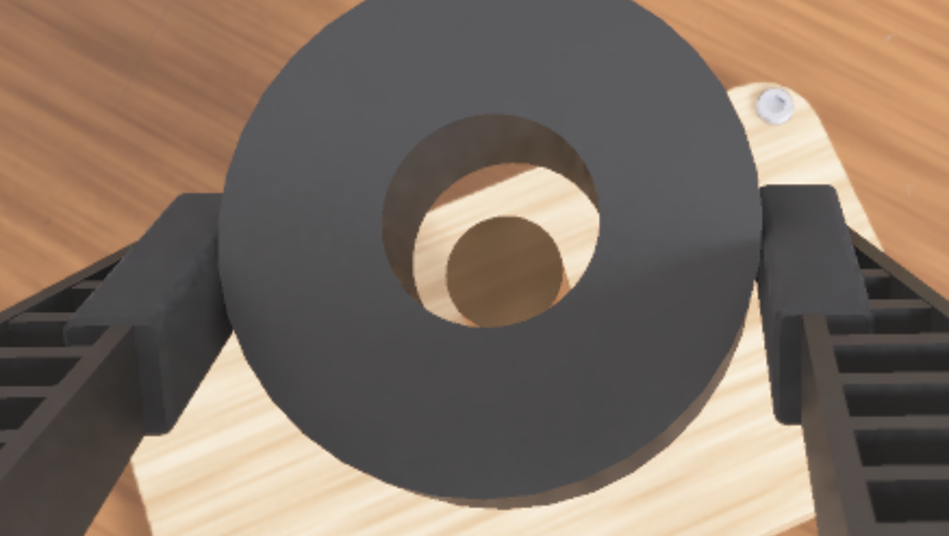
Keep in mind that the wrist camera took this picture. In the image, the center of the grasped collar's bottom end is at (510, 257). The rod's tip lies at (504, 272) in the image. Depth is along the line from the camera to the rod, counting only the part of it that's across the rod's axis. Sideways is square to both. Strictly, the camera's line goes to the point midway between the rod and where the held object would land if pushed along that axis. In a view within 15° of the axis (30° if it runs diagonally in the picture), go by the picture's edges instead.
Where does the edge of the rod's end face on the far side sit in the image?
(482, 220)

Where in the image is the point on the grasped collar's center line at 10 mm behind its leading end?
(500, 236)

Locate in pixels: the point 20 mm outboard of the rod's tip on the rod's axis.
(481, 220)

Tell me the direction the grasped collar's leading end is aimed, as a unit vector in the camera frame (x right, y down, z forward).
[0.00, 0.32, 0.95]

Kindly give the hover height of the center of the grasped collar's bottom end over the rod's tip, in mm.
7.5

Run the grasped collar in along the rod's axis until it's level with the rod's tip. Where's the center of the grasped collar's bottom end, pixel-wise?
(518, 275)

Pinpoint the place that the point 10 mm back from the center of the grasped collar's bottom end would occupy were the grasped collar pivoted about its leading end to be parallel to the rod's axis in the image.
(499, 231)

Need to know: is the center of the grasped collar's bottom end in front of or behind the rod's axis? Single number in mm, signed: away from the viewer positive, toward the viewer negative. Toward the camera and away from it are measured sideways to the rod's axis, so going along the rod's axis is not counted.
-0.9

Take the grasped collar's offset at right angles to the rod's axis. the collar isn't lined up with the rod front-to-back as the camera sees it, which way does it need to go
back, away from the camera

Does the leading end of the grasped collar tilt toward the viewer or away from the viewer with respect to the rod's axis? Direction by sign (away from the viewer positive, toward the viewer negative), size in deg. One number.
3

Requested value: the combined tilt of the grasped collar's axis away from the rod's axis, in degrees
3
